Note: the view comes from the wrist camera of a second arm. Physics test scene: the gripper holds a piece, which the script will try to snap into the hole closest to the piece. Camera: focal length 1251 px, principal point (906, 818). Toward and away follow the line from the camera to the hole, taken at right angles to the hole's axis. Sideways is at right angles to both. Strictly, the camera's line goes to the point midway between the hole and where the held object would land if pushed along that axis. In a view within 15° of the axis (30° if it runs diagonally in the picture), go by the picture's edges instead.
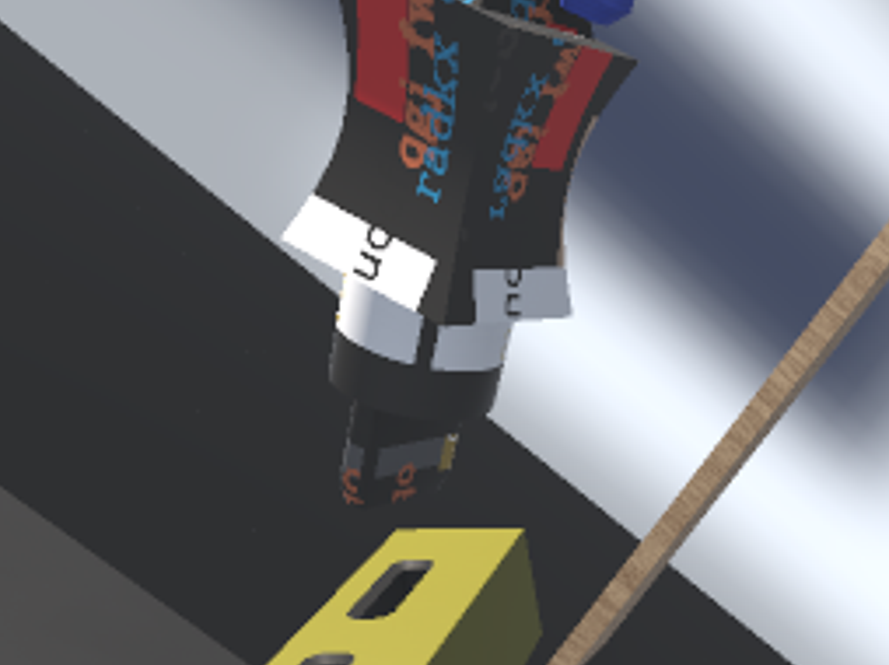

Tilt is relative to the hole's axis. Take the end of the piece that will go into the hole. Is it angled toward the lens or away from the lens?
Away from the lens
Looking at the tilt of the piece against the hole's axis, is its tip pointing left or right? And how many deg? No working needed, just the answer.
Left, 21 degrees
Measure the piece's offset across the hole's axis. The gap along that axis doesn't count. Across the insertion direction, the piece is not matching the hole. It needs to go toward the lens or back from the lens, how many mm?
Toward the lens, 5.4 mm.
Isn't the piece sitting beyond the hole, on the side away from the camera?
Yes
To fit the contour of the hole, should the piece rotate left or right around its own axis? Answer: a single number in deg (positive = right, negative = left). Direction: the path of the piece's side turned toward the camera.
21
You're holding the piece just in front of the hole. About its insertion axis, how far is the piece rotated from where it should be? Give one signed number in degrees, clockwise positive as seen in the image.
+21°
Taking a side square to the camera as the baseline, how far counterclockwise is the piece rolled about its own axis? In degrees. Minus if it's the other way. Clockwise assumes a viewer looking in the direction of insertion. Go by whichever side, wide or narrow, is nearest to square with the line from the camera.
-35
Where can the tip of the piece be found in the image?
(393, 494)
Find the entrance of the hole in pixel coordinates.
(392, 587)
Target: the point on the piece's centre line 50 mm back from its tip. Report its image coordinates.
(480, 63)
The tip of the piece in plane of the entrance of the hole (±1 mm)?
No
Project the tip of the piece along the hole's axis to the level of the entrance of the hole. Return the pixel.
(410, 570)
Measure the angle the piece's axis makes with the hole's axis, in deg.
23 degrees
